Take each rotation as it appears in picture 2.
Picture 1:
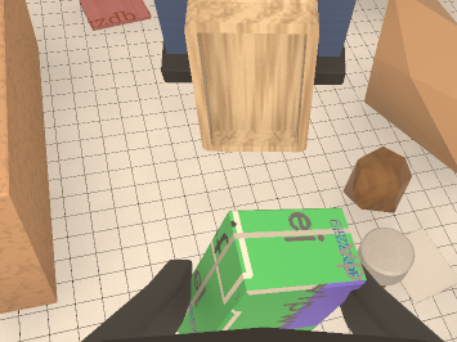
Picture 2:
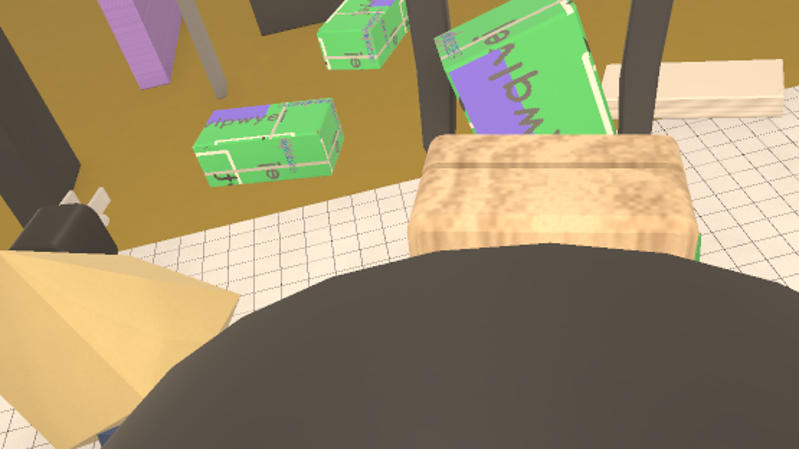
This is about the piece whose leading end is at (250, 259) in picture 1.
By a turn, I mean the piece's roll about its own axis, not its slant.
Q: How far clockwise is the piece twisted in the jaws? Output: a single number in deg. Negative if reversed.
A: -20
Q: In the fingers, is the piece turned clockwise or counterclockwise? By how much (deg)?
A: 20 degrees counterclockwise
